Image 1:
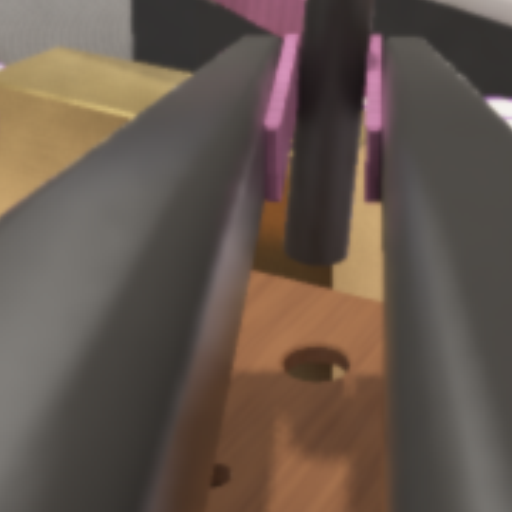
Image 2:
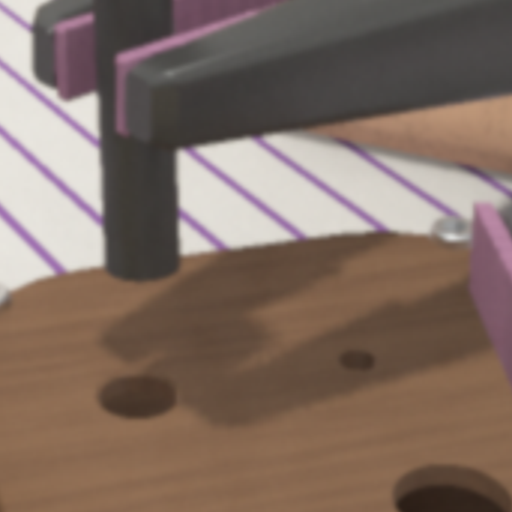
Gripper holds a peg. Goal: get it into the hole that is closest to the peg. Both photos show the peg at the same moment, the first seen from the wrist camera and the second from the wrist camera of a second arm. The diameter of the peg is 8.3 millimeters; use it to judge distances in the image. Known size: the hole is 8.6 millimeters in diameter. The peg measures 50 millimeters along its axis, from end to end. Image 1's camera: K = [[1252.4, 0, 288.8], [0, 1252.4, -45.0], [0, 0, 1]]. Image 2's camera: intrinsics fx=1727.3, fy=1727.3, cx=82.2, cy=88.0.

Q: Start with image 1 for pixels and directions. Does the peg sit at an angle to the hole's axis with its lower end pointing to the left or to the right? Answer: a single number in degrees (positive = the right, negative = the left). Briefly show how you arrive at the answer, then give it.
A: Lower end at [315, 249]
30 mm back along its center line: [337, 24]
If it were straight, that would be at [314, 19]
The difference has a component of 23.0 px to the right
At about 8.37 px/mm, that's 23.0 / 8.37 = 2.7 mm
Its top leans asin(2.7 / 30) = 5° that way, so its lower end points to the left
Answer: -5

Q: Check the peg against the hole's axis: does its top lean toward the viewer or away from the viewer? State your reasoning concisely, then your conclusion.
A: Lower end at [315, 249]
30 mm back along its center line: [337, 24]
If it were straight, that would be at [314, 19]
The difference has a component of 3.0 px toward the viewer
At about 2.36 px/mm, that's 3.0 / 2.36 = 1.3 mm
Its top leans asin(1.3 / 30) = 2° that way, so its lower end points away from the viewer
Answer: toward

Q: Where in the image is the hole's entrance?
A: [316, 361]

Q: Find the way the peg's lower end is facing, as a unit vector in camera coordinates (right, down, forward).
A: [-0.08, 0.96, 0.27]

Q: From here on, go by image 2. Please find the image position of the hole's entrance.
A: [137, 394]

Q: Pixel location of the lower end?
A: [142, 265]

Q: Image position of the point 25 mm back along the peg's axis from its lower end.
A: [134, 43]

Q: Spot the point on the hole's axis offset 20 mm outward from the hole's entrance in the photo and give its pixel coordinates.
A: [136, 236]

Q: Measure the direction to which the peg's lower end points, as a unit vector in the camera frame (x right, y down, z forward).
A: [0.04, 0.94, 0.33]

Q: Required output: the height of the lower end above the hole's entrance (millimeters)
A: 16.2 mm

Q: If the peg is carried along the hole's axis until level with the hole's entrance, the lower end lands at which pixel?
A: [143, 391]

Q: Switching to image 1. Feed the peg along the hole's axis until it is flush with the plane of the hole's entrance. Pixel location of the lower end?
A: [316, 365]

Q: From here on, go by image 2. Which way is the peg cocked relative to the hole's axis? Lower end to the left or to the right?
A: right

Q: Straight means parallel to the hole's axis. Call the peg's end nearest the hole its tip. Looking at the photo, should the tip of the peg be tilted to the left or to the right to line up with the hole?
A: To the left.

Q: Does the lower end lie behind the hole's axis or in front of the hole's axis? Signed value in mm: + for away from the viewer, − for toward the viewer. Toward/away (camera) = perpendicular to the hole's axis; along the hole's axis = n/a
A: 0.5

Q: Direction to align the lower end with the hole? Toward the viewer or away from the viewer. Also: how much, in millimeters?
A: toward, 0.5 mm
